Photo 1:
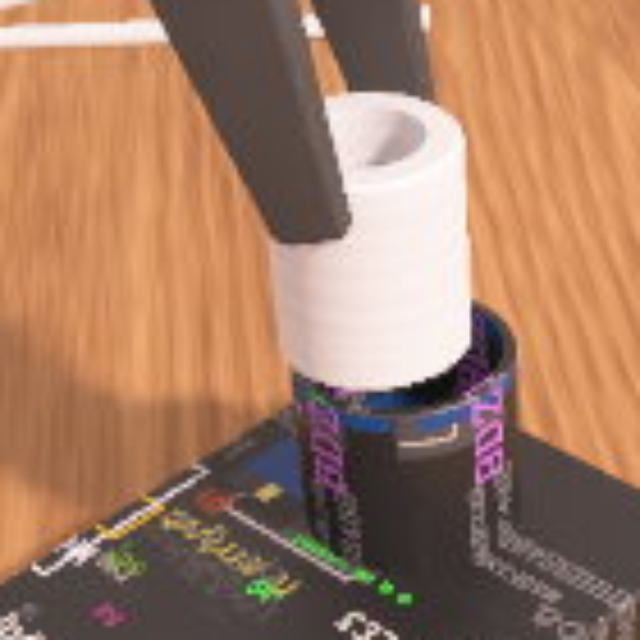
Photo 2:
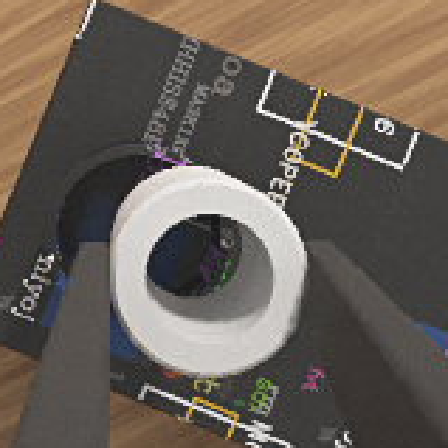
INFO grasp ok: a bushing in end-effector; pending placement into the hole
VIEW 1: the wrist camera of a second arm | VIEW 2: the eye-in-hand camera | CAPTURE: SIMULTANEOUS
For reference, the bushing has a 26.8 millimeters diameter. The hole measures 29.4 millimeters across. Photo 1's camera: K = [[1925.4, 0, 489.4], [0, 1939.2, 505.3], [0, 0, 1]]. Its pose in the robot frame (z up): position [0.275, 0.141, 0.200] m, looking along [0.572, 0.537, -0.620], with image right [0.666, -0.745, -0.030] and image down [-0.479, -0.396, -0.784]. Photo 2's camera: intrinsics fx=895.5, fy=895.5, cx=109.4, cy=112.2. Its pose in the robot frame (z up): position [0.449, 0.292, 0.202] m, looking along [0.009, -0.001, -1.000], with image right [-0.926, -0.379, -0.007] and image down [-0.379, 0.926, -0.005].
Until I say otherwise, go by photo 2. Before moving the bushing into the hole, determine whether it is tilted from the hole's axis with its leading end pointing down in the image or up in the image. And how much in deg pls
0 deg
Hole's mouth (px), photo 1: (402, 349)
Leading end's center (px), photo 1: (375, 334)
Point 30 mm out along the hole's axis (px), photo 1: (389, 163)
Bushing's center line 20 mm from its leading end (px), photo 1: (365, 207)
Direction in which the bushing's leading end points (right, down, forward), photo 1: [0.03, 0.78, 0.62]
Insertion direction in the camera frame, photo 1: [0.03, 0.78, 0.62]
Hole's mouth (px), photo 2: (138, 238)
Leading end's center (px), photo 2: (190, 245)
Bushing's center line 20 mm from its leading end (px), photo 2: (202, 265)
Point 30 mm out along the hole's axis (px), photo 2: (143, 267)
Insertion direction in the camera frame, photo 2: [0.01, 0.00, 1.00]
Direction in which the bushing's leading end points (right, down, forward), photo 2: [0.01, 0.00, 1.00]
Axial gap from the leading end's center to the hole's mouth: 8 mm
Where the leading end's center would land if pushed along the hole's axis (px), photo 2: (186, 239)
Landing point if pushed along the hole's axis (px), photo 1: (379, 381)
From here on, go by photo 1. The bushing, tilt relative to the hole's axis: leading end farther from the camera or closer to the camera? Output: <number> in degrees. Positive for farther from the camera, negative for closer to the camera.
0
